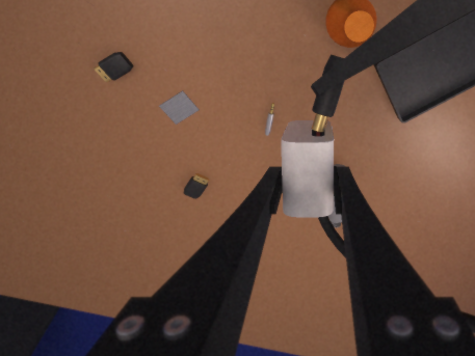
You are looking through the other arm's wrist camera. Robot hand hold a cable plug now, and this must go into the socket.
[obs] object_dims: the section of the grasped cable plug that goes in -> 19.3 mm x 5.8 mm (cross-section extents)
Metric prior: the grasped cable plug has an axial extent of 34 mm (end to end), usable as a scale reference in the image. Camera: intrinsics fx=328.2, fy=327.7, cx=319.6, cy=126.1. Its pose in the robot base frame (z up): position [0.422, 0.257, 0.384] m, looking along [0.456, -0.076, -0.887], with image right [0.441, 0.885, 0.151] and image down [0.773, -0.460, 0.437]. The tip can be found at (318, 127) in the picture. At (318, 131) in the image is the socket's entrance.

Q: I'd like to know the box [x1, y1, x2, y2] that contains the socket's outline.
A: [311, 126, 324, 136]
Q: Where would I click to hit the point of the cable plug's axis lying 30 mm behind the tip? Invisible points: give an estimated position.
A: (337, 66)
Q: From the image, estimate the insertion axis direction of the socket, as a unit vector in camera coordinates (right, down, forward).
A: [0.00, 0.97, 0.22]
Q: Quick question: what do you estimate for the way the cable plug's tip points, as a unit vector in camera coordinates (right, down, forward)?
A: [-0.28, 0.94, 0.20]
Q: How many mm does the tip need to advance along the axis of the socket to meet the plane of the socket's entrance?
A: 1 mm
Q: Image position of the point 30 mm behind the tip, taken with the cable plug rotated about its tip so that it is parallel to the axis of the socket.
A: (318, 63)
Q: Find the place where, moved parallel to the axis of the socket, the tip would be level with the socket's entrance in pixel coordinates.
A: (318, 130)
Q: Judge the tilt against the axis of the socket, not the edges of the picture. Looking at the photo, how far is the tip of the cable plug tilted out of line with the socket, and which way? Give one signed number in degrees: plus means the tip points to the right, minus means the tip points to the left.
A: -16.5°
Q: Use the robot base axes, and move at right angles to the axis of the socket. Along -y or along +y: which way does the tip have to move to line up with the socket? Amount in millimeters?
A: 0 mm
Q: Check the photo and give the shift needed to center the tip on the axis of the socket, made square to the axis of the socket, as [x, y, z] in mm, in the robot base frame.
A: [-0.7, -0.3, 2.1]
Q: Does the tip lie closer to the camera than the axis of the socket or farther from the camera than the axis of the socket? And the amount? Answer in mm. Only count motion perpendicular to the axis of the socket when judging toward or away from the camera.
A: farther, 2 mm
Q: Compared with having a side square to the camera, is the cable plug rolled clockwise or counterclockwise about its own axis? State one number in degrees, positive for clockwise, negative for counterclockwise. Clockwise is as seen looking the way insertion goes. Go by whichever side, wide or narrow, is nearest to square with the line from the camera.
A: 2.9
